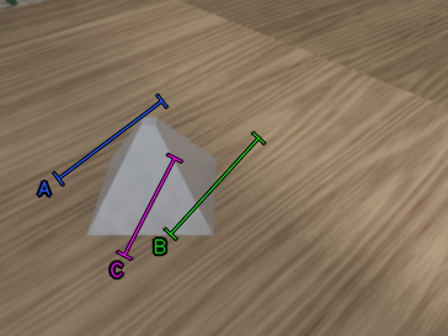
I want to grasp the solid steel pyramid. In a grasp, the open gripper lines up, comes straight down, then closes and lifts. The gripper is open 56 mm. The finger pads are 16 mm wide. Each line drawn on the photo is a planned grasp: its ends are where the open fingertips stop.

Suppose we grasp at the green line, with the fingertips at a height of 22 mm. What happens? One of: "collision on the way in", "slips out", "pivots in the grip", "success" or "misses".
misses
